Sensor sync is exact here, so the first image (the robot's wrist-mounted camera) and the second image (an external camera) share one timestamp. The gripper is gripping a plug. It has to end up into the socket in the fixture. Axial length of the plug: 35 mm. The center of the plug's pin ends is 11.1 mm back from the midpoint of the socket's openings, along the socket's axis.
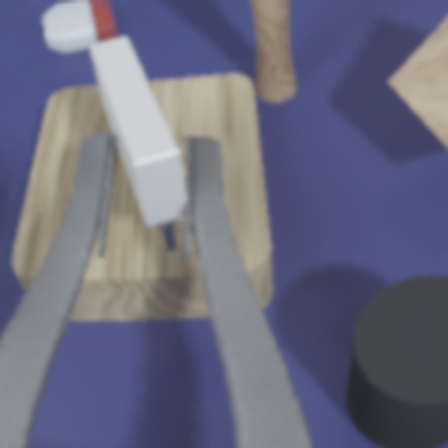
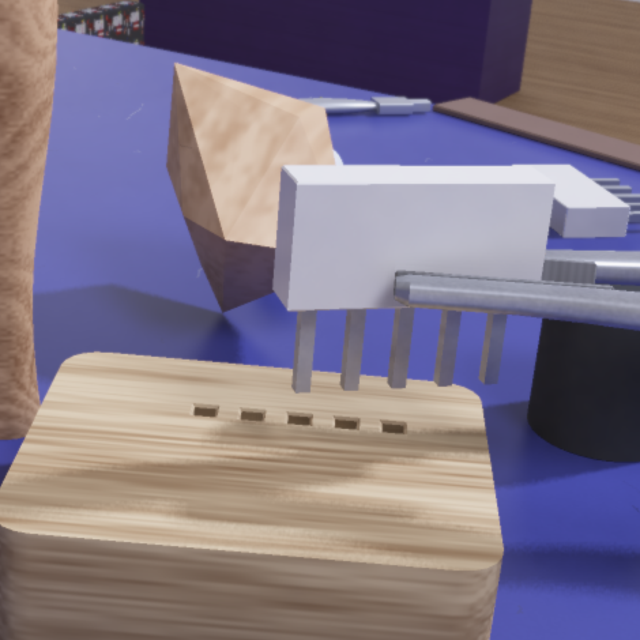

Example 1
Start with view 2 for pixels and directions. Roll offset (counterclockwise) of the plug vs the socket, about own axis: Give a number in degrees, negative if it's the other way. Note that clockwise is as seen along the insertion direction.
+18
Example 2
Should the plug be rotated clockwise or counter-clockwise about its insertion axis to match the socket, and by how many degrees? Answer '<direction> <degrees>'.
clockwise 18
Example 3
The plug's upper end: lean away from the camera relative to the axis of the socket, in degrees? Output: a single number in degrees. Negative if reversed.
+1
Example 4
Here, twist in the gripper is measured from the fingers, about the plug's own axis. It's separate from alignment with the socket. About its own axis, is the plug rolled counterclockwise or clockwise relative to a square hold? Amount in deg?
18° counterclockwise
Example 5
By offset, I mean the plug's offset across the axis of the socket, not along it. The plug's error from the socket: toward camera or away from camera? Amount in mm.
Toward camera, 7 mm.
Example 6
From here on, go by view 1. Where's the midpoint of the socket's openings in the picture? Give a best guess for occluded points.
[187, 179]
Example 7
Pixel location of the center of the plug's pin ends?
[151, 198]
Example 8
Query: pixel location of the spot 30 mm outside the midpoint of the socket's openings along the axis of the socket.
[172, 99]
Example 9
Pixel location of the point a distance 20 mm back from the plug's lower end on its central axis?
[139, 142]
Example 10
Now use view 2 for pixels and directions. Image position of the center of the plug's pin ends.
[396, 385]
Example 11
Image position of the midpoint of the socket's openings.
[298, 418]
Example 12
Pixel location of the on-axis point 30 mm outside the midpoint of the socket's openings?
[312, 251]
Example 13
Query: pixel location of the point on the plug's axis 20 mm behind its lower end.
[409, 268]
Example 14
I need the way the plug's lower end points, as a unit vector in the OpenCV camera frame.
[-0.08, 0.91, 0.41]
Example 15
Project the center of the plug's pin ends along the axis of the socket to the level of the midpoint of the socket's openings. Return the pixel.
[389, 446]
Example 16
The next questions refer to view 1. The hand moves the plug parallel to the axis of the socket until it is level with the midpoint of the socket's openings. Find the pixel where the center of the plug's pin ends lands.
[157, 225]
